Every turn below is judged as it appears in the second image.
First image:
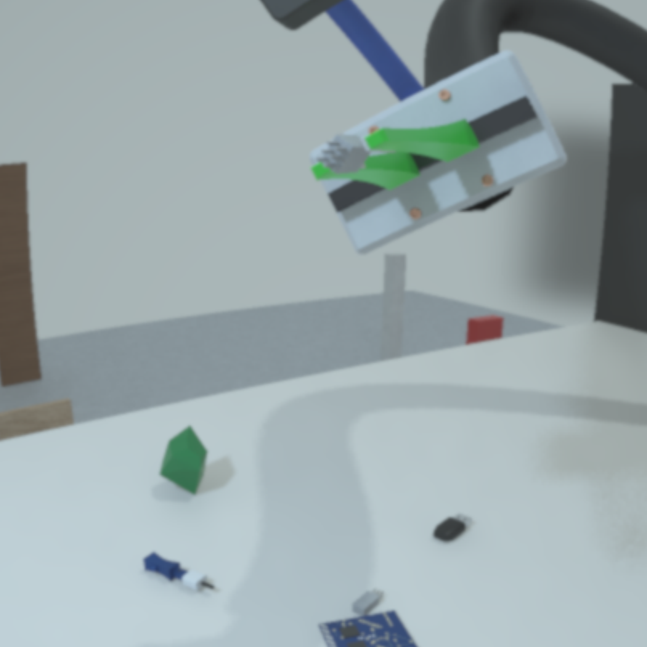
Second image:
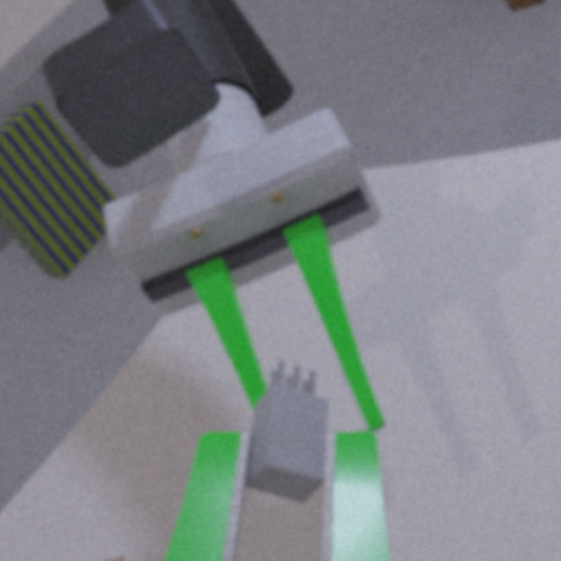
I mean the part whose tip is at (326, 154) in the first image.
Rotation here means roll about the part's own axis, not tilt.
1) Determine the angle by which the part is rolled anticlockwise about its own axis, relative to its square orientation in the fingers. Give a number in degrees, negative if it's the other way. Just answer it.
-27.6

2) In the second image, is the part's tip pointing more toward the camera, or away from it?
Away

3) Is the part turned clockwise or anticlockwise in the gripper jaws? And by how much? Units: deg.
Clockwise, 27.6°
